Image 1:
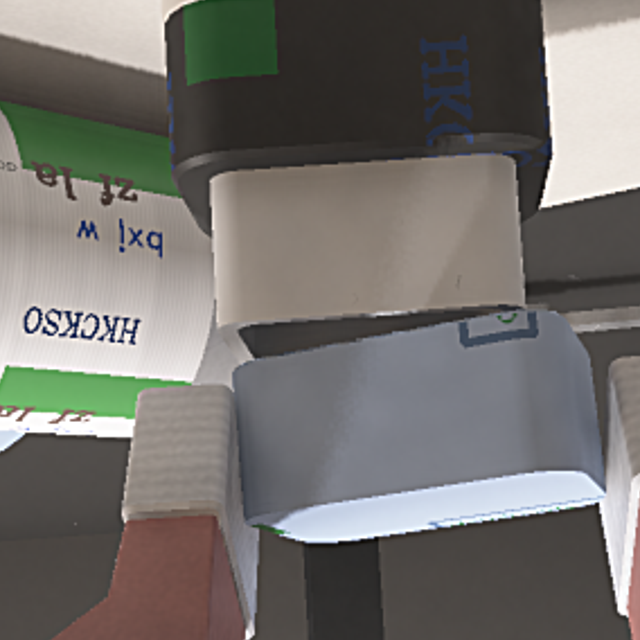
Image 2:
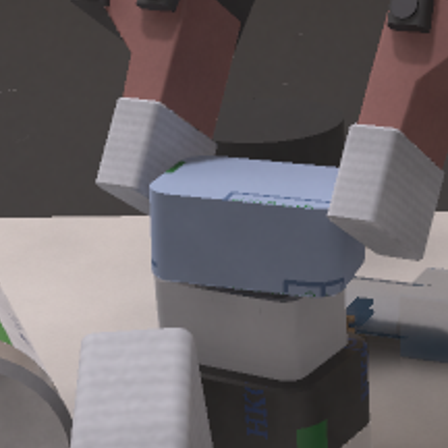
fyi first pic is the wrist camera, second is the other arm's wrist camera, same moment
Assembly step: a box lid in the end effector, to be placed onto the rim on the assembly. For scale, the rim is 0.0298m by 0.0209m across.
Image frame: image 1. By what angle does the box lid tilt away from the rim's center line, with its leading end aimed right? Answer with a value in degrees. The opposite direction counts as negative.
-2
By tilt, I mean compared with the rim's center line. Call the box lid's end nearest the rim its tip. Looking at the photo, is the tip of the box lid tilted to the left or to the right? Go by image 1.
To the left.
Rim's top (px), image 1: (375, 338)
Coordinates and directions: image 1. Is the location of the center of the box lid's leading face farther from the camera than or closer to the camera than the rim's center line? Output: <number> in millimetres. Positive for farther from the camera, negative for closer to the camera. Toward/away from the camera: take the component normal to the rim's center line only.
2.4
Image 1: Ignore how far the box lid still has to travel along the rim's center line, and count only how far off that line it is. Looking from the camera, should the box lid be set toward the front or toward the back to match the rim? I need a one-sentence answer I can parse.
It should be set toward the front.
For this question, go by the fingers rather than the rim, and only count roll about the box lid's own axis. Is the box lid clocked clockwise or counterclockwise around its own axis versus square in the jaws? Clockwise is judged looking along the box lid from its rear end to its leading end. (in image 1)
Counterclockwise
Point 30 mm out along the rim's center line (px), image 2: (237, 104)
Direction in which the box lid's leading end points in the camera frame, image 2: [-0.03, 0.89, 0.45]
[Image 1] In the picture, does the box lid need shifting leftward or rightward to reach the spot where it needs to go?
It needs shifting leftward.
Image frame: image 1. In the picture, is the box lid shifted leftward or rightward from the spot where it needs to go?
It's shifted rightward.
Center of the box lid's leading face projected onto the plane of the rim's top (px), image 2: (260, 279)
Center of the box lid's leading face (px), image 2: (260, 266)
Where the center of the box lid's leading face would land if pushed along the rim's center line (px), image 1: (414, 341)
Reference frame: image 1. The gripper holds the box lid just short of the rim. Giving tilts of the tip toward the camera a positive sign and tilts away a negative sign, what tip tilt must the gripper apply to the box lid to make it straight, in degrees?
+3°
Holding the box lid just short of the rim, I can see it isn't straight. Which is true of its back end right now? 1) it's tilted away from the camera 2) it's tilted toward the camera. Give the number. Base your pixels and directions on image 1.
2
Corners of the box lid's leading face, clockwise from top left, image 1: (214, 365), (556, 301), (596, 363), (304, 414)
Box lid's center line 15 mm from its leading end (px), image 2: (260, 182)
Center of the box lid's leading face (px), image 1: (415, 364)
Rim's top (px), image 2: (249, 271)
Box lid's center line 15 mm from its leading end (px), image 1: (431, 506)
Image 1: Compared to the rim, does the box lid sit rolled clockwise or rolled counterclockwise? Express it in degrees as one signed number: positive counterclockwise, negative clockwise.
15
